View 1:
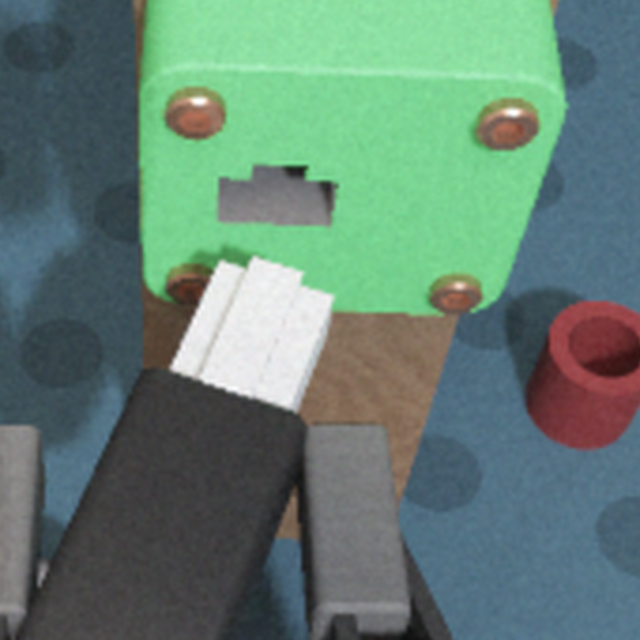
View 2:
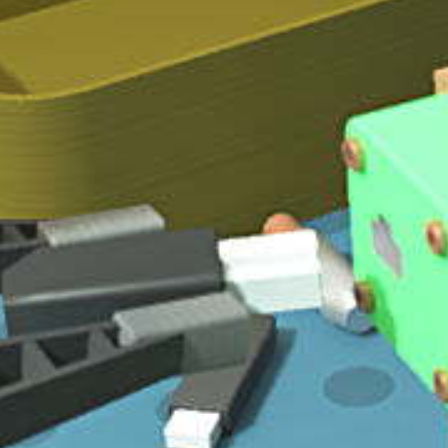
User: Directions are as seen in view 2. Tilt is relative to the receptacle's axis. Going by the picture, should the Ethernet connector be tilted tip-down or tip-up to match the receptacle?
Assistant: tip-up
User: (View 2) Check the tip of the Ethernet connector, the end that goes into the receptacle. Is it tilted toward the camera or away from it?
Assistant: Toward the camera
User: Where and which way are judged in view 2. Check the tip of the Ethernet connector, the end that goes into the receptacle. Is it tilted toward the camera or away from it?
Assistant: Toward the camera
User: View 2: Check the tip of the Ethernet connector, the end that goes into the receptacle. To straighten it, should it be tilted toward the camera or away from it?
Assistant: Away from it
